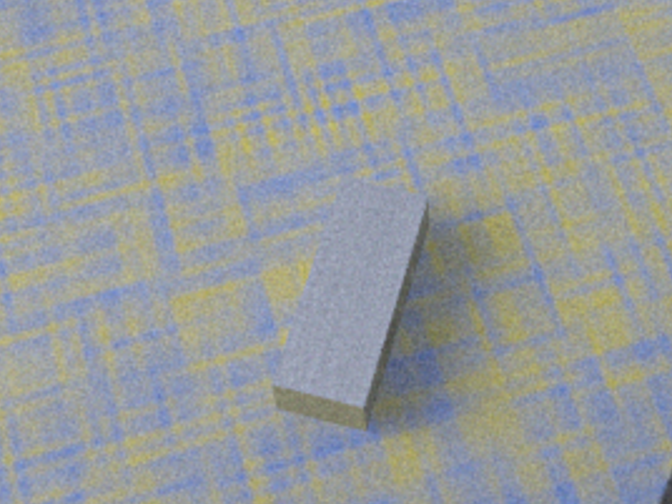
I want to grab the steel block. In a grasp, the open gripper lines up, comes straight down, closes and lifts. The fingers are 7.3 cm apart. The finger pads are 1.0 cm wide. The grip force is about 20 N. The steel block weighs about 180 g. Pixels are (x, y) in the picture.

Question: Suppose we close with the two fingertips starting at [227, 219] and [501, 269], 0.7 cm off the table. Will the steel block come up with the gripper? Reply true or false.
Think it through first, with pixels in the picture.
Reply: Way in: clear.
The fingers overlap it by 1.0 cm from their tips.
Width at the pads: 2.2 cm
Once gripped, the pads press on it head-on.
Weight: about 180 g
Center of mass: [354, 301], 1.7 cm horizontally from the middle of where it's gripped
The pads can hold that.
Answer: true
